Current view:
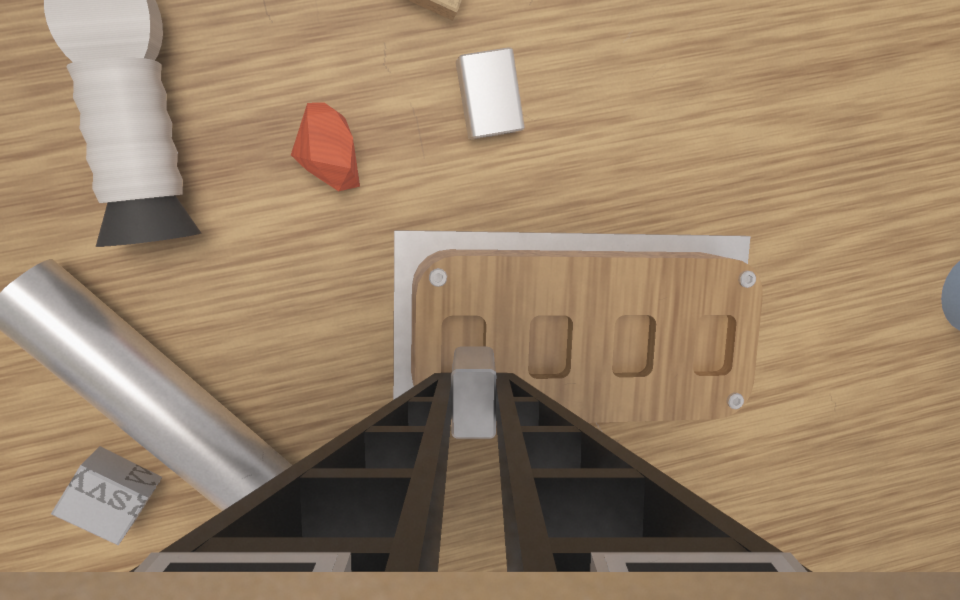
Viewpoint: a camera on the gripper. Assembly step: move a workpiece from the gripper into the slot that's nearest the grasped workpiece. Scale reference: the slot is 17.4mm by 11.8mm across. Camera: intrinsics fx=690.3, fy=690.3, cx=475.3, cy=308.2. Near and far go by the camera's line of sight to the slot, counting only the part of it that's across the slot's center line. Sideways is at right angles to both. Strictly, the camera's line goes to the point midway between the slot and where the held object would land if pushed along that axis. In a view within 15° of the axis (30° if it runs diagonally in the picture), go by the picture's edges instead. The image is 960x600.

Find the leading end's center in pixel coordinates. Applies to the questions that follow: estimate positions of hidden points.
(473, 377)
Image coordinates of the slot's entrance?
(463, 348)
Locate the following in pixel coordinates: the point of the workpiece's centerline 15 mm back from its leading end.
(473, 395)
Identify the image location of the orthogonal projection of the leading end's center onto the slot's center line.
(475, 369)
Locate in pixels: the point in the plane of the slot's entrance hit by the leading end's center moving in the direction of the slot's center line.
(461, 354)
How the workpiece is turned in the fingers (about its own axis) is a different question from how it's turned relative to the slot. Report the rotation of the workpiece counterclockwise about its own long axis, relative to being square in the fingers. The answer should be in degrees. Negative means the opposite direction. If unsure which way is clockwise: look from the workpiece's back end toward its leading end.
0
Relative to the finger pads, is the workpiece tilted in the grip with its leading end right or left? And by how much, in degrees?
0 degrees
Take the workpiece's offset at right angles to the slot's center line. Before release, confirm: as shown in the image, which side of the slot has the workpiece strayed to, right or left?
Left
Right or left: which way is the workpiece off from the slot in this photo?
It's off to the left.
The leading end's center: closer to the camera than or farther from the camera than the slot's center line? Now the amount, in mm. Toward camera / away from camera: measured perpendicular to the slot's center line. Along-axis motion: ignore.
1.3 mm farther
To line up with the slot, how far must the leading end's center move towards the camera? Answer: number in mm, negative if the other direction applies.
+1.3
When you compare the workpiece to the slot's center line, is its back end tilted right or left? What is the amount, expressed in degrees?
7 degrees left
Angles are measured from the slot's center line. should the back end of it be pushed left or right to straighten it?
right
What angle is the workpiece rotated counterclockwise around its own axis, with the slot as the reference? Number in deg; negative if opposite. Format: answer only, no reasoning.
+1
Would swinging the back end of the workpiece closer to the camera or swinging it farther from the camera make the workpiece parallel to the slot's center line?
Farther
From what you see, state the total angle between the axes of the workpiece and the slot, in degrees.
9
